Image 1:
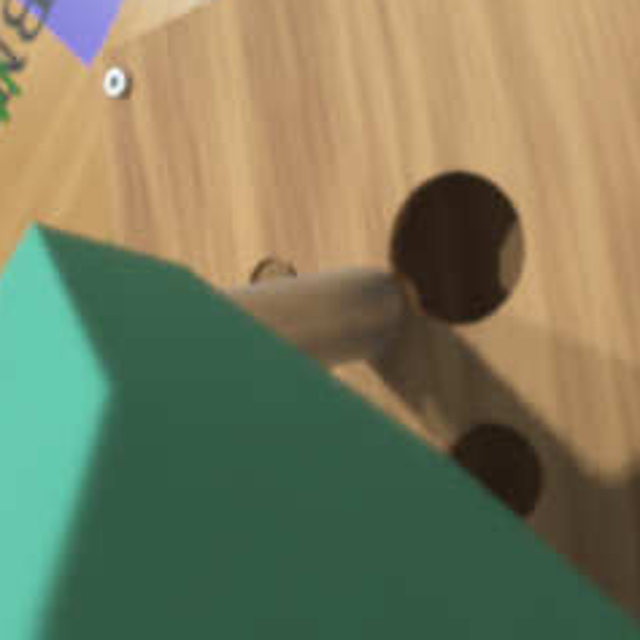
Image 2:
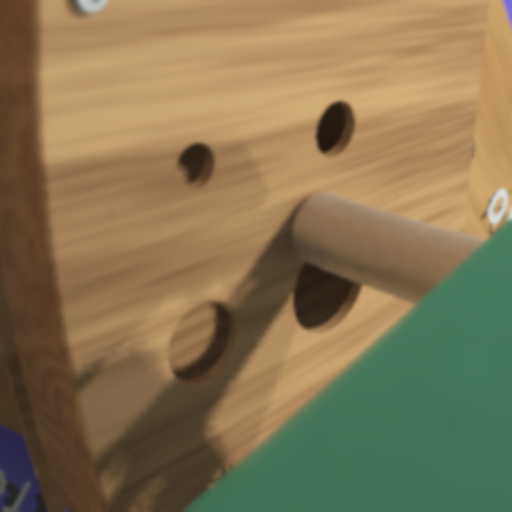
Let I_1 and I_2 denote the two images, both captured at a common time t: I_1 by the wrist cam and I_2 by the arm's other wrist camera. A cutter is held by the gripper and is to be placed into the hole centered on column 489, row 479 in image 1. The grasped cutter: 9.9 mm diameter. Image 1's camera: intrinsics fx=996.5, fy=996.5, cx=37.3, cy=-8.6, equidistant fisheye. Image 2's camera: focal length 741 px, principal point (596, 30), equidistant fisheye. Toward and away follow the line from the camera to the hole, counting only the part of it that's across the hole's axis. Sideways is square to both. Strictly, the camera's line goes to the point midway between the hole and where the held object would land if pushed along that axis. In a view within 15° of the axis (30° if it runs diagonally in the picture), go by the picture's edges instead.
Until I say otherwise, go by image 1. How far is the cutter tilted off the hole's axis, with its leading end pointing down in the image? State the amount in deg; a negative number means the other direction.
-2
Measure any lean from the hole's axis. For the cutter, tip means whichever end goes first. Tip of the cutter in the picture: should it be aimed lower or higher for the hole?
lower
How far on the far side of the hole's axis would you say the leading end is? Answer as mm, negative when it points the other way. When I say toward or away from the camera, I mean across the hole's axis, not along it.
8.2
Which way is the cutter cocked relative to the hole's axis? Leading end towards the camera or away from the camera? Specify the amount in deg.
towards, 6°
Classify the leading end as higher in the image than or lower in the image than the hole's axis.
higher
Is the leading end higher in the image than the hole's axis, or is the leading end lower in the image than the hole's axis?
higher
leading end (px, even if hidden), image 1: (370, 309)
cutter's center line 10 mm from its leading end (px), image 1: (308, 324)
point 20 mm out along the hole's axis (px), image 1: (384, 530)
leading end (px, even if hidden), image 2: (314, 226)
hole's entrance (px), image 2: (205, 345)
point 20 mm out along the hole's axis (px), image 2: (323, 420)
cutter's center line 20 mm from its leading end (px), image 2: (429, 266)
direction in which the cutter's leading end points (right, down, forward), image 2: [-0.90, -0.09, 0.43]
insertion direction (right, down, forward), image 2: [-0.91, -0.18, 0.37]
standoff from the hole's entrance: 0.6 mm
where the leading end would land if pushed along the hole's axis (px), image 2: (311, 225)
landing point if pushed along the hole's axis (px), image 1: (373, 309)
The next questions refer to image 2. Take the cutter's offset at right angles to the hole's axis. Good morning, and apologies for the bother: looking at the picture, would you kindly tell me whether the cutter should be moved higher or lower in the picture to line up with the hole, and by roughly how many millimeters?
Lower, by 21.1 mm
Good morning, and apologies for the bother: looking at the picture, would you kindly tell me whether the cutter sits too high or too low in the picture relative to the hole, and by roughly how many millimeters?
Too high, by 21.1 mm
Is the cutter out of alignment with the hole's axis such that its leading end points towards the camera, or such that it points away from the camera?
away
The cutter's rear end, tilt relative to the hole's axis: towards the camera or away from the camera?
towards
